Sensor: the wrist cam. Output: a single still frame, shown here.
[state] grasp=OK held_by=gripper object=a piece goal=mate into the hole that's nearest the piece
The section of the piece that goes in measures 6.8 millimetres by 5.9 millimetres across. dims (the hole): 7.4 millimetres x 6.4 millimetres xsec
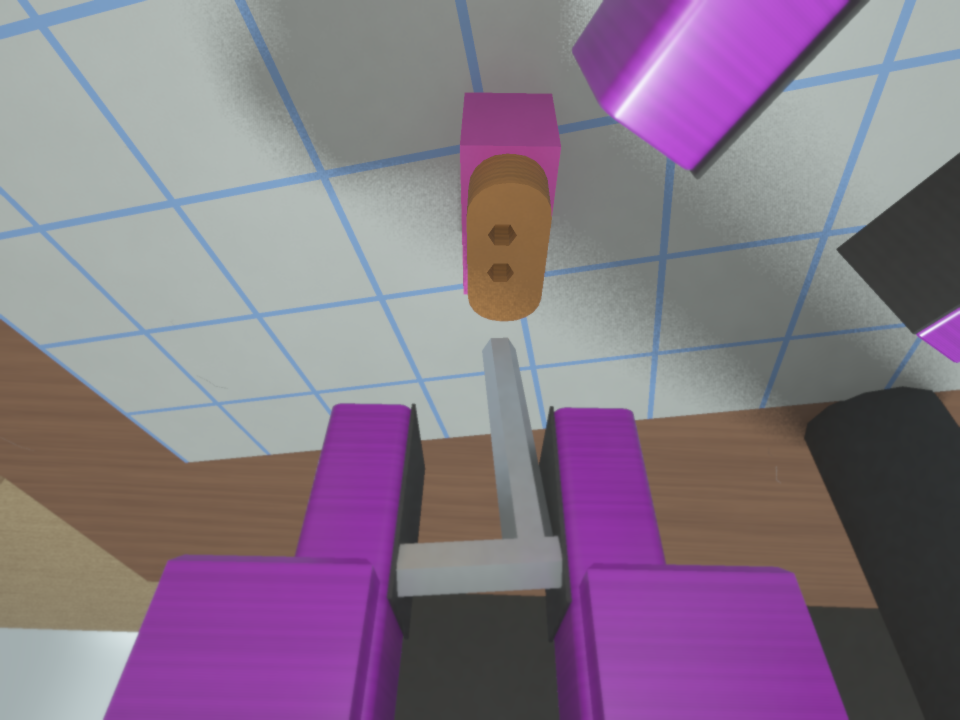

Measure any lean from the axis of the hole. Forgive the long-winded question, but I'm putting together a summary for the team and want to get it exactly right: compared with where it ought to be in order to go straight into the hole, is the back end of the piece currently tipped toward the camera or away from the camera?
Toward

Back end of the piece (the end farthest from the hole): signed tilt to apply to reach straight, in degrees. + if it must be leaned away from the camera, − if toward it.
13°

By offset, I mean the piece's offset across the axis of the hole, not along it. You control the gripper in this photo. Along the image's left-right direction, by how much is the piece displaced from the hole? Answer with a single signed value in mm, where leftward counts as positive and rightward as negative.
+1.1 mm

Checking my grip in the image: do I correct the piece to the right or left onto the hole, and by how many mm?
Right, 1.1 mm

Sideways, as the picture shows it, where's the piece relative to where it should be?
Too far left

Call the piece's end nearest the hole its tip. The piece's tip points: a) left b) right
a

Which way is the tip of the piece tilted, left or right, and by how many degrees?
Left, 5 degrees
